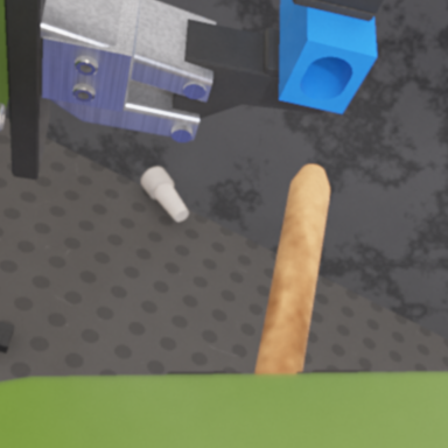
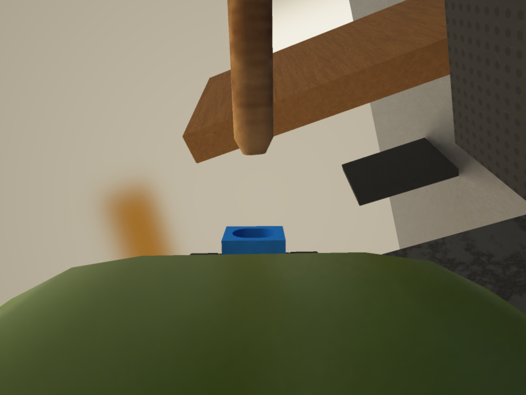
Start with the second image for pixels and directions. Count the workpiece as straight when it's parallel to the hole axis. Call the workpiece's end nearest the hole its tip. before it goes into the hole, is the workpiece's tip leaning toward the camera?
no

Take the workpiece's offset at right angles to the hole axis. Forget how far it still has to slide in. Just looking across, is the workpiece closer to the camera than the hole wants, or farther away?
closer

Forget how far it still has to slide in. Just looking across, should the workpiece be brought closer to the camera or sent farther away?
farther away

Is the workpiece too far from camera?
No
